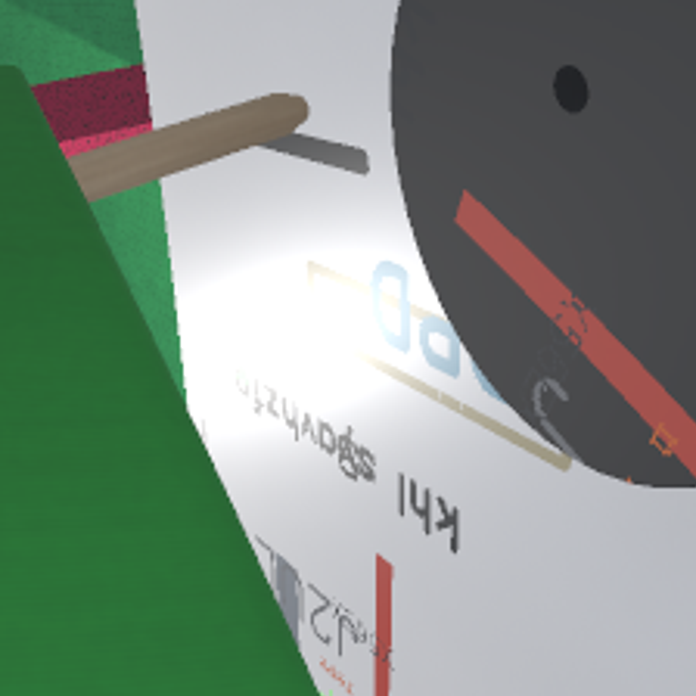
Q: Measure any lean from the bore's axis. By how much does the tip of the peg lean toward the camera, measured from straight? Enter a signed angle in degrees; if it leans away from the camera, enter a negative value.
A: -7°
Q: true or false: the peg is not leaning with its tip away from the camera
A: false
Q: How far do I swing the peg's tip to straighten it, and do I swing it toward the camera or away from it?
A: 7°, toward the camera
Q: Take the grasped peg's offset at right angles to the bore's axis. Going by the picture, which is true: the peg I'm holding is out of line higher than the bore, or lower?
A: higher
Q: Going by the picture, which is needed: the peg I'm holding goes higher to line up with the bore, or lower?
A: lower
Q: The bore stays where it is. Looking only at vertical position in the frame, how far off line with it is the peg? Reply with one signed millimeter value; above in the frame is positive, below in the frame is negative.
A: +3.4 mm
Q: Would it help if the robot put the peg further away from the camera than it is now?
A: No
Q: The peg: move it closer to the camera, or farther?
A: Closer
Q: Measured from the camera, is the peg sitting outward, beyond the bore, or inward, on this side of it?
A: Outward
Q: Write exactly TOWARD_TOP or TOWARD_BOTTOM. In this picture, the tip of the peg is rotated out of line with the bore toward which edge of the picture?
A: TOWARD_TOP
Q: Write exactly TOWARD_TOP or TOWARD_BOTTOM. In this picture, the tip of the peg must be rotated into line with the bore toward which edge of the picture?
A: TOWARD_BOTTOM
